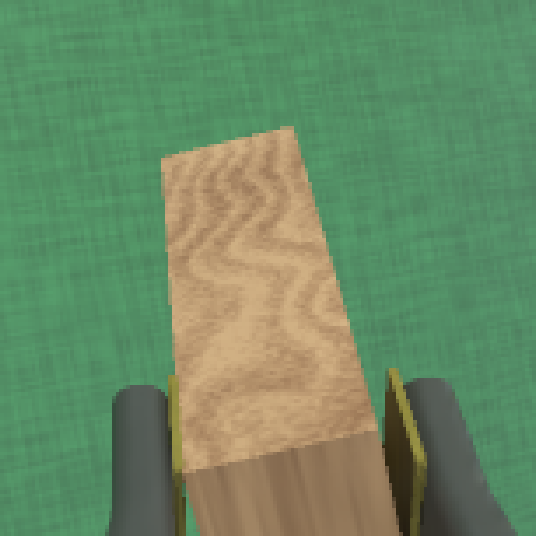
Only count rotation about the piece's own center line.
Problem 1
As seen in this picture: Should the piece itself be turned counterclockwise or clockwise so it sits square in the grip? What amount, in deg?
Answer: 13 deg clockwise
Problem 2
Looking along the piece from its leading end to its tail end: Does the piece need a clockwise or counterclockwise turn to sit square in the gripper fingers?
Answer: Counterclockwise
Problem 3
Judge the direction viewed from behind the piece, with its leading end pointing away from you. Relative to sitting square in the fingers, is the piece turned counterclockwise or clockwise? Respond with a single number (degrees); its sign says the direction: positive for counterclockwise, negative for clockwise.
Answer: 13
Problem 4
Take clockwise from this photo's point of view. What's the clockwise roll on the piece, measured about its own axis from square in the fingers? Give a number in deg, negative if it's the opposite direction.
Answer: -13
